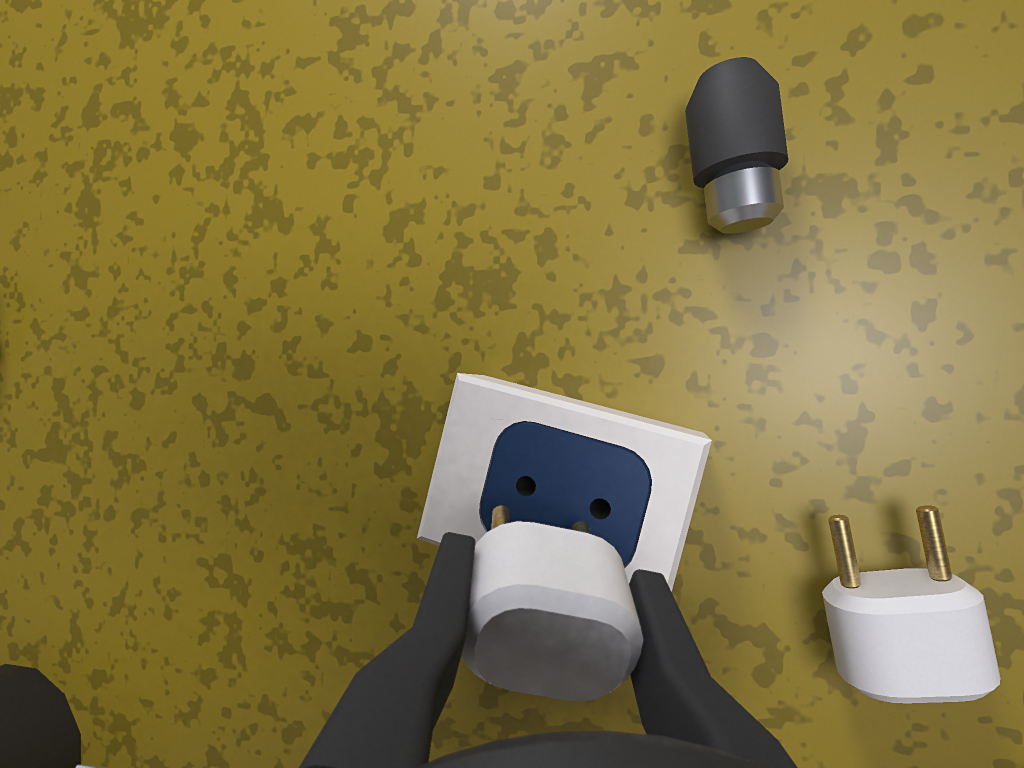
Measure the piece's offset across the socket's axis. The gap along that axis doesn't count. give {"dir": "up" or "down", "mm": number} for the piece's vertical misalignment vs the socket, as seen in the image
{"dir": "down", "mm": 4}
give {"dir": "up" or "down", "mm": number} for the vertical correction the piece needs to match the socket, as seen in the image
{"dir": "up", "mm": 4}
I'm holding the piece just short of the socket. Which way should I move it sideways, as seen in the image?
Right.
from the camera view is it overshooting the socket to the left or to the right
to the left
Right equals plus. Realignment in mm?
4 mm
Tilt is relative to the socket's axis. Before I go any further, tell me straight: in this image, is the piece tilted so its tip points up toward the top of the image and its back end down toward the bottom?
Yes
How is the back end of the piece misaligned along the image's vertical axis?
Tilted down
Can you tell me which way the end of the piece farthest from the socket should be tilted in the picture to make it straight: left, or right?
Left
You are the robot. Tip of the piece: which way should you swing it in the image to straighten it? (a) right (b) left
a
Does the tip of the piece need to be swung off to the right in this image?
Yes.
